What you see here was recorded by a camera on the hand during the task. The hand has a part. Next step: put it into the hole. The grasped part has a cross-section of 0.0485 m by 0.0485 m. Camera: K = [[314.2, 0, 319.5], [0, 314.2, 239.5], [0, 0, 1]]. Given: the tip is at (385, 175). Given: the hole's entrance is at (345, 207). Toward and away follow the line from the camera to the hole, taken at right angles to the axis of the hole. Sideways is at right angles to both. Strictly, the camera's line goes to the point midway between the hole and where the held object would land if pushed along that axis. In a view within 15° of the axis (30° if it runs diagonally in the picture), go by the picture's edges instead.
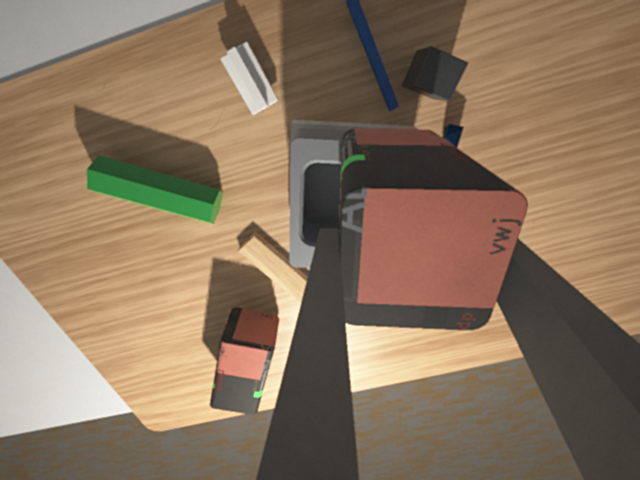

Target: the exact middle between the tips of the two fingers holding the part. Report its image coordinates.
(408, 242)
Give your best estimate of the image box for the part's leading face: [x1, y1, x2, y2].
[339, 128, 439, 217]
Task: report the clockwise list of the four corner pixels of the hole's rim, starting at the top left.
(303, 162), (394, 167), (381, 246), (301, 243)
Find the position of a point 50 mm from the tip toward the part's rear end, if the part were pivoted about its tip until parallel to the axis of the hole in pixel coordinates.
(410, 208)
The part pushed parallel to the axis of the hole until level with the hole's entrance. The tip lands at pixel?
(380, 169)
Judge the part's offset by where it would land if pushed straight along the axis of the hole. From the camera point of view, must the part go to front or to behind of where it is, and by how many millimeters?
To behind, 12.7 mm
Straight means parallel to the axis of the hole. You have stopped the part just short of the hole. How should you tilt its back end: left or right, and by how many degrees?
Right, 4.8°
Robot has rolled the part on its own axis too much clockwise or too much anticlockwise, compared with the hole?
anticlockwise
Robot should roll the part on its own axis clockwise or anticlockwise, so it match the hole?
clockwise
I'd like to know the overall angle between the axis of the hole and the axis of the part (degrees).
4.8 degrees
